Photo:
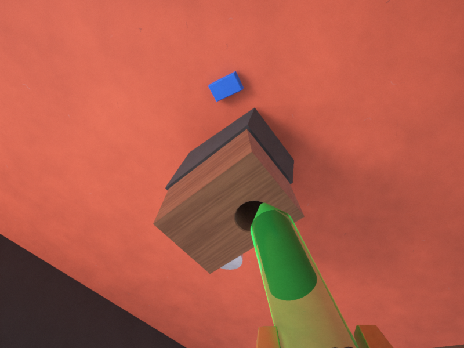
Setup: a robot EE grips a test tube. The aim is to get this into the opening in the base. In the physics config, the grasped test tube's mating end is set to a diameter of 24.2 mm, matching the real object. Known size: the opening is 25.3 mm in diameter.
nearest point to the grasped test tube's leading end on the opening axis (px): (254, 224)
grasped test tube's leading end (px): (264, 206)
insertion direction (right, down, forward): [-0.01, -0.43, 0.90]
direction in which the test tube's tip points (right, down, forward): [-0.09, -0.43, 0.90]
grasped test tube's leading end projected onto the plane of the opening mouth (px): (262, 199)
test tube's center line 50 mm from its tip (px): (286, 266)
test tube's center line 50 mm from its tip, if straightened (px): (277, 267)
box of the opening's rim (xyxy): [235, 201, 272, 232]

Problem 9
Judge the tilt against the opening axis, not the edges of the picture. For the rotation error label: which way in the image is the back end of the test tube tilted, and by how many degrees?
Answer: Right, 4.9°

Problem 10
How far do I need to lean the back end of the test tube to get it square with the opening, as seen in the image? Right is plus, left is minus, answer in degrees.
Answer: -4.9°
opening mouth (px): (253, 217)
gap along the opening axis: 8.5 mm
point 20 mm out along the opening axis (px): (256, 236)

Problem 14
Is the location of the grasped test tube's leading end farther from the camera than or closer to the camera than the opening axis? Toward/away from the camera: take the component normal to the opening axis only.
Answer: closer
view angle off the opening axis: 35.4 degrees
